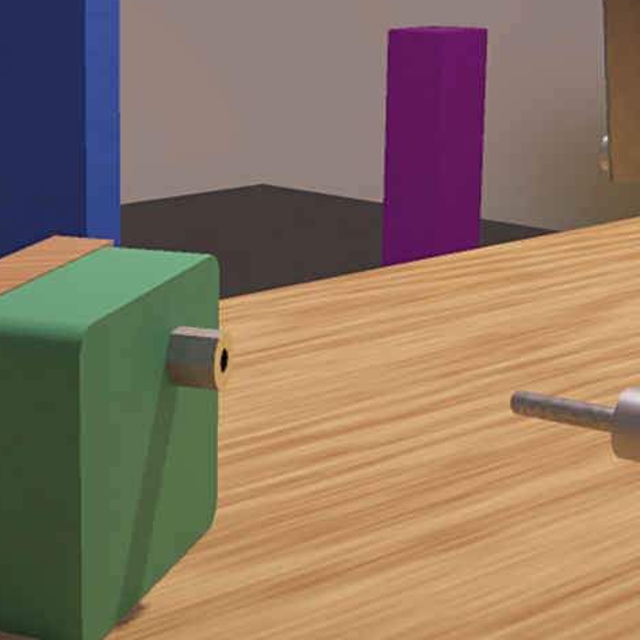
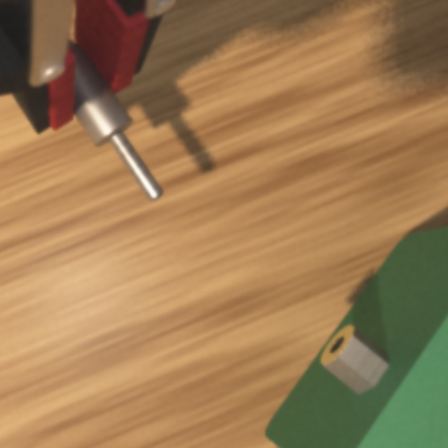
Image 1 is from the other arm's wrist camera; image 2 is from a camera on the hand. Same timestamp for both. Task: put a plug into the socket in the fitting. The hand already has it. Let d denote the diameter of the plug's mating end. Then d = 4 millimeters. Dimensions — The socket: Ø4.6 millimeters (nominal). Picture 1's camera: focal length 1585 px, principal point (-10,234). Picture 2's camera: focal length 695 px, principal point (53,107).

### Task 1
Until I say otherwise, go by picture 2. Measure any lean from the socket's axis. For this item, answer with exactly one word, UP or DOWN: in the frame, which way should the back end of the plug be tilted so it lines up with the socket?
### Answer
DOWN
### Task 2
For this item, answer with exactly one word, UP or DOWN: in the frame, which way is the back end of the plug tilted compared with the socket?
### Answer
UP
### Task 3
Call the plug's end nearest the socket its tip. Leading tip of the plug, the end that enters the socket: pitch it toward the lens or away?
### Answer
Away
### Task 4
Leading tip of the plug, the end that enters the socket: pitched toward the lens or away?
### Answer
Toward the lens
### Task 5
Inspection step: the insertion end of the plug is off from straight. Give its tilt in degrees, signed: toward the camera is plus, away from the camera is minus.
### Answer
3°
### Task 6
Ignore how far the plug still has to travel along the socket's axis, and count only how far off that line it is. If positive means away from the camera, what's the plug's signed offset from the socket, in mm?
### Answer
+1.6 mm
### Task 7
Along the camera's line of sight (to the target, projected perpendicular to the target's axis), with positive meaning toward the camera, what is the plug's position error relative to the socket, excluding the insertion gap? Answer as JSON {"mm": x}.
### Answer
{"mm": -1.6}
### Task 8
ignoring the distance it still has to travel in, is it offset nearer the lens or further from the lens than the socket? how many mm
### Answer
further from the lens, 1.6 mm
